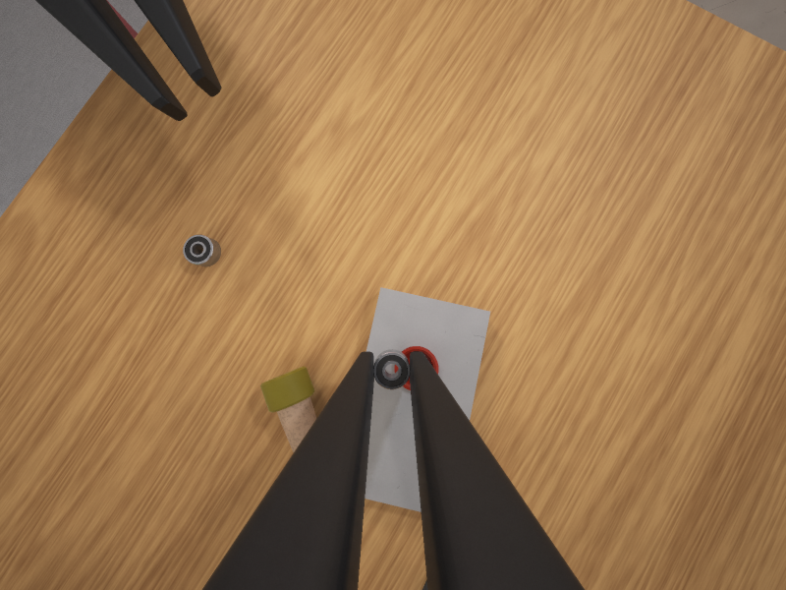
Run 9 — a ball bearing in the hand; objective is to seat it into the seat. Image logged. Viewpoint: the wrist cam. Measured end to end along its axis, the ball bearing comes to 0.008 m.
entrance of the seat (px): (416, 368)
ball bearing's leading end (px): (391, 367)
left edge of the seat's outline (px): (399, 368)
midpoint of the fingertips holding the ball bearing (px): (391, 366)
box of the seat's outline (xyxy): [399, 351, 433, 386]
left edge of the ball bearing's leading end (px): (374, 367)
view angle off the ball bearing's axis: 12 deg
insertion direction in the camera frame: [0.01, 0.10, 1.00]
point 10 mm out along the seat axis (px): (417, 372)
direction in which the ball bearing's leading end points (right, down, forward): [-0.02, 0.05, 1.00]
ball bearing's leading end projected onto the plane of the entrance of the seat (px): (392, 363)
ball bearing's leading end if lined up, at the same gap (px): (417, 372)
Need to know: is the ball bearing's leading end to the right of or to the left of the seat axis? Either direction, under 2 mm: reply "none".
left
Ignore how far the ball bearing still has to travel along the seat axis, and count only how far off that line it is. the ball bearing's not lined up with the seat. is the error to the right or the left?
to the left
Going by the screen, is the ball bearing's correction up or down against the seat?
The correction is down on the screen.
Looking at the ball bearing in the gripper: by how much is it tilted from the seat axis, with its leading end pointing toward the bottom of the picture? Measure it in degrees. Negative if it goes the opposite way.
-3
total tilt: 4 deg
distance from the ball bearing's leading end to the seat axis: 12.1 mm
